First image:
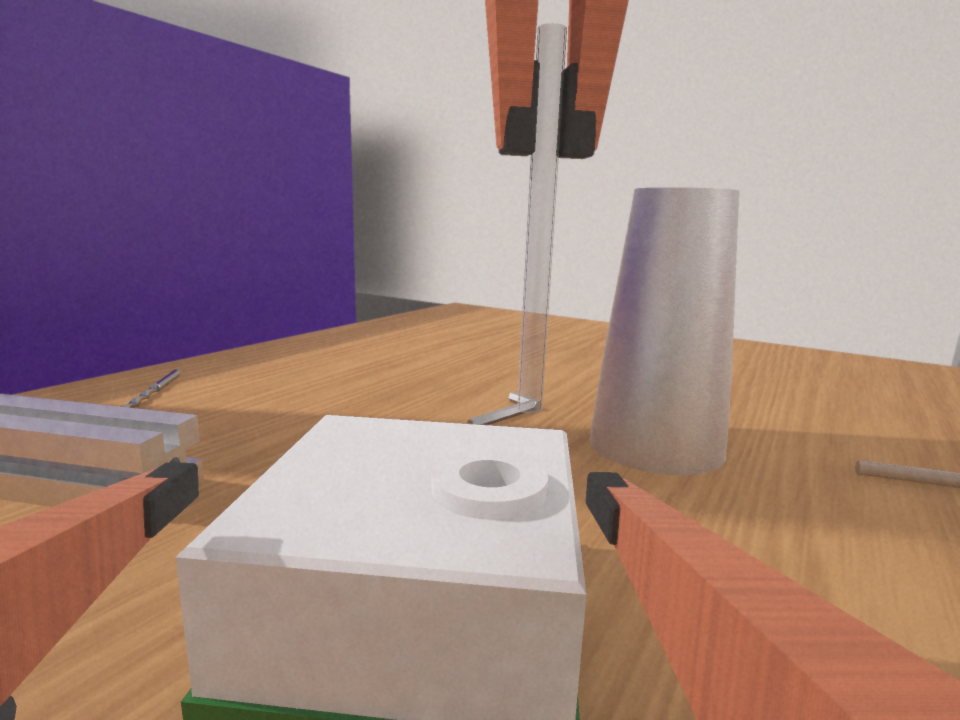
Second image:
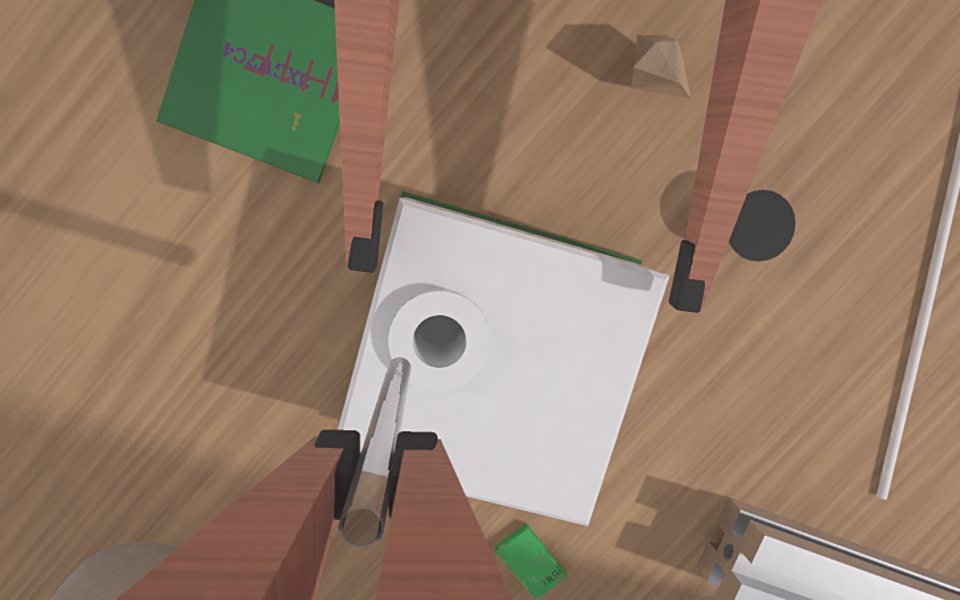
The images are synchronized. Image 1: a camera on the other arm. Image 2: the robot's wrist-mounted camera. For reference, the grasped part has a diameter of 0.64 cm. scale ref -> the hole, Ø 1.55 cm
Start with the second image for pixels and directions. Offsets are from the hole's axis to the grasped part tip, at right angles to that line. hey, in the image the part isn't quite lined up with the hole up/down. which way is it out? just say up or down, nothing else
down
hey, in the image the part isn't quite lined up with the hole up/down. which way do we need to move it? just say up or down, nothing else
up
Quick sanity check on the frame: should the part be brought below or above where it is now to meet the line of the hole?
Above
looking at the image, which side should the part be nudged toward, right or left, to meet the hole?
right
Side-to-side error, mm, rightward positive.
-10.6 mm
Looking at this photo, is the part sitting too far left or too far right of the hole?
It's sitting too far left.
